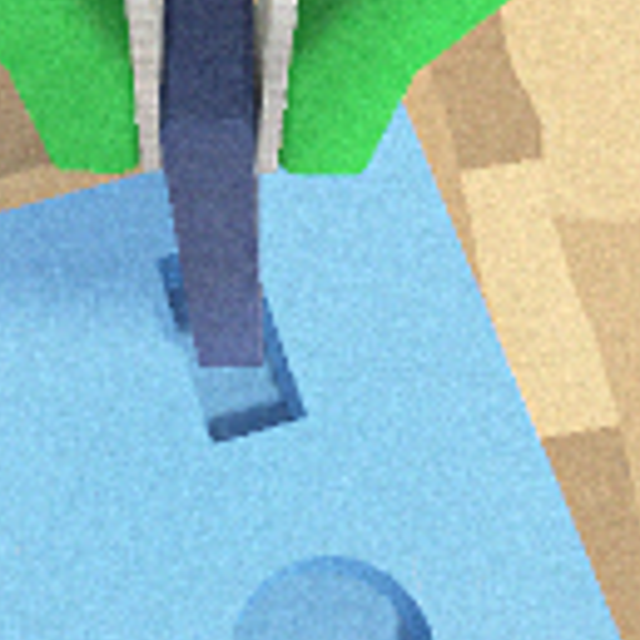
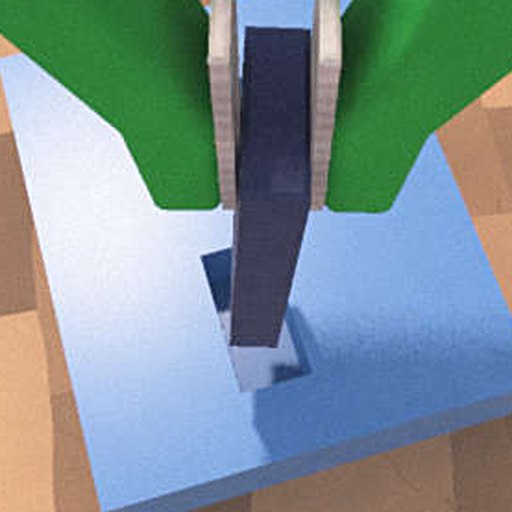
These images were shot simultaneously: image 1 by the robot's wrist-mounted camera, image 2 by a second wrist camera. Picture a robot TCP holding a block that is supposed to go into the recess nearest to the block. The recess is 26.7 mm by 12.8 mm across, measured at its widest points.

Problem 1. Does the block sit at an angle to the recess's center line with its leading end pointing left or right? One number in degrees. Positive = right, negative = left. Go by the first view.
3
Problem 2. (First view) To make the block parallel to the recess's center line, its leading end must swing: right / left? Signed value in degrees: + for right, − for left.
-3
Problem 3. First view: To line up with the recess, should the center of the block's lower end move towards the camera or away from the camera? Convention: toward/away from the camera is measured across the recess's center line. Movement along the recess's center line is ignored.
Towards
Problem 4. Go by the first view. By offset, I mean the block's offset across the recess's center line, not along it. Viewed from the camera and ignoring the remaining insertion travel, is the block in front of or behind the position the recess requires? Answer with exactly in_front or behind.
behind
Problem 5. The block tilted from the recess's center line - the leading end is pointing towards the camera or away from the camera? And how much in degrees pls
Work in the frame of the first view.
2° towards
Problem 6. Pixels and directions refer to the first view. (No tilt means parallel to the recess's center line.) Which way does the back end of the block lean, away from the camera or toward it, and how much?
Away from the camera, 2 degrees.
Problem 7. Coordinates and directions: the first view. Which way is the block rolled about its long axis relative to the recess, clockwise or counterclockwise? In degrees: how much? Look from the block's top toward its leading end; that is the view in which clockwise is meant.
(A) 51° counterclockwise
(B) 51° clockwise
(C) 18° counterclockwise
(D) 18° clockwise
D
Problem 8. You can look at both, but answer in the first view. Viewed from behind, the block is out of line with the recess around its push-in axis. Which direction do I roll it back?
Counterclockwise
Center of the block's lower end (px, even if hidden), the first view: [230, 284]
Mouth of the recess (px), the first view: [229, 335]
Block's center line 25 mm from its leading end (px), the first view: [222, 196]
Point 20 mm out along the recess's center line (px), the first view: [232, 284]
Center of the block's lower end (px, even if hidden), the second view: [254, 284]
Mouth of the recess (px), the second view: [254, 313]
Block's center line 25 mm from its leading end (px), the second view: [261, 227]
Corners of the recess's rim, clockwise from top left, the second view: [199, 255], [267, 237], [312, 373], [241, 393]
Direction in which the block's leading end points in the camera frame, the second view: [-0.03, 0.38, 0.93]
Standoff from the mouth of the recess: 17.4 mm
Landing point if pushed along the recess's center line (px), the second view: [255, 318]
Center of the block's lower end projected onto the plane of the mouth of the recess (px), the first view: [228, 328]
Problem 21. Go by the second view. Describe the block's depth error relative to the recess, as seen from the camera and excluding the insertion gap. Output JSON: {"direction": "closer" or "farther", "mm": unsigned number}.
{"direction": "closer", "mm": 1.0}
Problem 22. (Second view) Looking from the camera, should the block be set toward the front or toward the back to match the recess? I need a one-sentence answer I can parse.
It should be set toward the back.
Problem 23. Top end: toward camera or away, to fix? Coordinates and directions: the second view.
away
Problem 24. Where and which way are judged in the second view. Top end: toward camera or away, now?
toward
